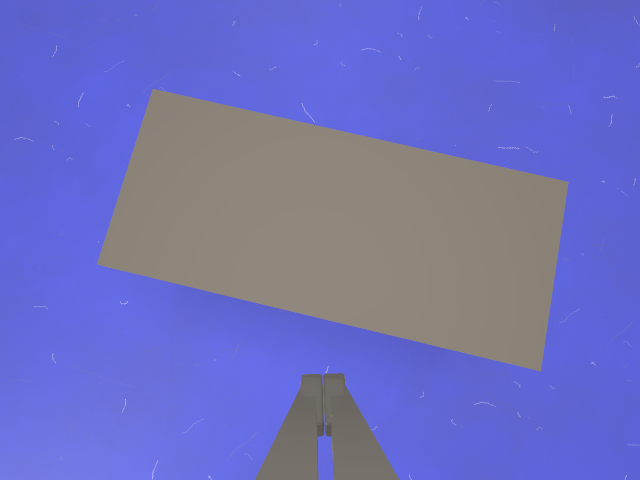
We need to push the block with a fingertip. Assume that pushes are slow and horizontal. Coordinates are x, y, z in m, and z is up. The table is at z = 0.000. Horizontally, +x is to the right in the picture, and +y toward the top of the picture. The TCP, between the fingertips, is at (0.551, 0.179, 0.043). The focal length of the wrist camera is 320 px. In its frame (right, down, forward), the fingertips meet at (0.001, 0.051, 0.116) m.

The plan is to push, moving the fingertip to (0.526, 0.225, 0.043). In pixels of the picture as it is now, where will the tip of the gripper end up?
(255, 253)

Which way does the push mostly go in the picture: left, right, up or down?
up

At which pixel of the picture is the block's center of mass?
(333, 234)

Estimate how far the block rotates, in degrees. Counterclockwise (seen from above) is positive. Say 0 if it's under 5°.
-16
